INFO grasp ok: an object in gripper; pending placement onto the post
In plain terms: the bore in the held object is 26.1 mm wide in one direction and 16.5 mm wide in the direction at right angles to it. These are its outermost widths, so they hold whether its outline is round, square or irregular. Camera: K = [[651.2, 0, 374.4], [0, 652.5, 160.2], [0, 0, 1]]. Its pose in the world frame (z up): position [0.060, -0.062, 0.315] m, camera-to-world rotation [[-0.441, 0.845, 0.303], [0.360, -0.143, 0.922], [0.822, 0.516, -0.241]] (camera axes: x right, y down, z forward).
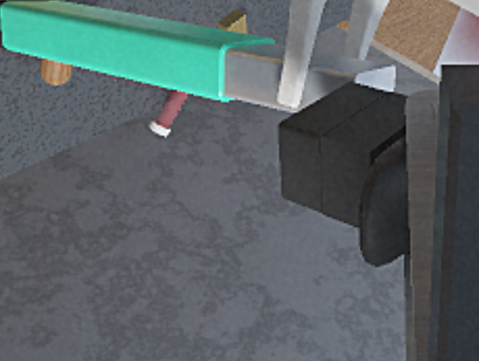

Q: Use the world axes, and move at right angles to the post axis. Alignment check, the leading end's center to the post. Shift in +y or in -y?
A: +y

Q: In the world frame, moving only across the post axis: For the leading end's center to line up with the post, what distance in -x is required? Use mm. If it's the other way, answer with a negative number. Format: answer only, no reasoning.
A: 9.5

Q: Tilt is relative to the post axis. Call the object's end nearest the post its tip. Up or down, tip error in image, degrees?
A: Up 3°

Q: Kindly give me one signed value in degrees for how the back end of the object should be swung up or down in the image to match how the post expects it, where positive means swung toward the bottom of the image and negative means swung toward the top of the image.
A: -3°

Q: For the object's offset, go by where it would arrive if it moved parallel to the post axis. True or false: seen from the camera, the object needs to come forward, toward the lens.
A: False

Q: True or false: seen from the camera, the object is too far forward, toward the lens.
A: True

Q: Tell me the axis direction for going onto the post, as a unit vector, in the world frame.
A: [0.33, 0.11, -0.94]

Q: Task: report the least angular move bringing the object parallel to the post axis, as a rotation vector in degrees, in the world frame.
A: [-2, -3, -1]

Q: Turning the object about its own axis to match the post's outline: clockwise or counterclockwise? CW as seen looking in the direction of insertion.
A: clockwise

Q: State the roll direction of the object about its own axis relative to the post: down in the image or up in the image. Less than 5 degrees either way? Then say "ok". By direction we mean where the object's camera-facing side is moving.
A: down

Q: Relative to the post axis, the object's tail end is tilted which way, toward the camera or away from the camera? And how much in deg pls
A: toward, 1 degree

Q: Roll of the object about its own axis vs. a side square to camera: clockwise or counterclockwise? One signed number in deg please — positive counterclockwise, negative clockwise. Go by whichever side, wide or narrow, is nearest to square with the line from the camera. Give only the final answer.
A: 33
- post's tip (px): (374, 95)
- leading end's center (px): (317, 137)
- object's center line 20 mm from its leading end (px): (389, 160)
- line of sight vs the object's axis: 58 degrees
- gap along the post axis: 2.7 mm
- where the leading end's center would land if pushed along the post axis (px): (308, 135)
